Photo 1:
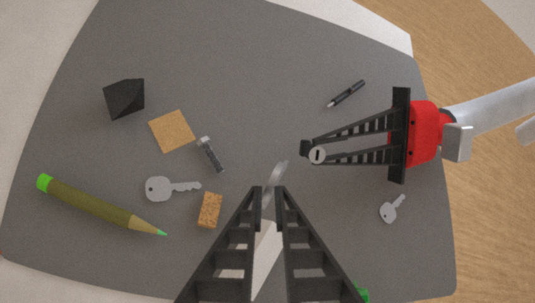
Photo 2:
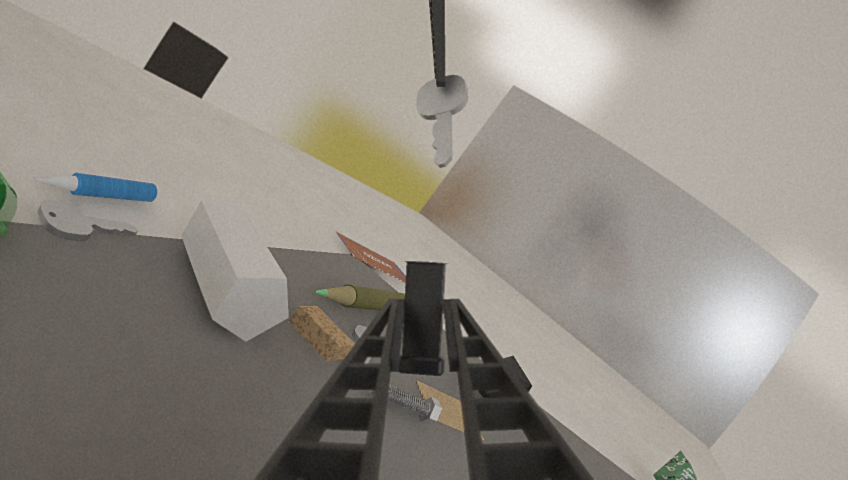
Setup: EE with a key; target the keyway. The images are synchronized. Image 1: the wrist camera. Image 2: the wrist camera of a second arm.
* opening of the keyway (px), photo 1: [317, 155]
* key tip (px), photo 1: [285, 165]
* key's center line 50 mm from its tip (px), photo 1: [268, 191]
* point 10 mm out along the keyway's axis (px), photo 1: [321, 157]
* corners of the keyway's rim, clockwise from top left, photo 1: [316, 149], [319, 149], [318, 160], [315, 160]
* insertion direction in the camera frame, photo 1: [-0.19, -0.18, 0.97]
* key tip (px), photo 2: [441, 165]
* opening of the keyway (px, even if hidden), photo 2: [426, 262]
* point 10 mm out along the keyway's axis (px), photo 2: [427, 231]
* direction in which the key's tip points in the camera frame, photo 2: [-0.02, 0.87, -0.49]
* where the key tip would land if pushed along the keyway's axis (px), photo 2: [437, 268]
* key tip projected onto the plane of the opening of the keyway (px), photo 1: [272, 152]
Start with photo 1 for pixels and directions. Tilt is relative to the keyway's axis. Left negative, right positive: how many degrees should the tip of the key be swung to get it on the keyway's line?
-24°
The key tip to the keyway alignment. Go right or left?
right
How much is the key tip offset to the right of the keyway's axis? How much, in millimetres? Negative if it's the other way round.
-37.2
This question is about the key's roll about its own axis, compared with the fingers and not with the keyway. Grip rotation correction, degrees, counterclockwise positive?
+22°
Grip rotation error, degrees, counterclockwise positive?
-22°
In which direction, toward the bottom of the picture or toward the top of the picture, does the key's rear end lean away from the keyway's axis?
down
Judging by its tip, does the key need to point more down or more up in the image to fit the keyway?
down
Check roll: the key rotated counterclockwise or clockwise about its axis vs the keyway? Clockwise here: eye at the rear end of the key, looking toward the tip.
clockwise
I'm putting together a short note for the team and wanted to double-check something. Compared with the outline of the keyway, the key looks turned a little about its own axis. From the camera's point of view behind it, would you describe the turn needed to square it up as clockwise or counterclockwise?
Counterclockwise
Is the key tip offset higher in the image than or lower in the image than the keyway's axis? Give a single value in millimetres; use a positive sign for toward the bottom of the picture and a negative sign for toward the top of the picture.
-3.3
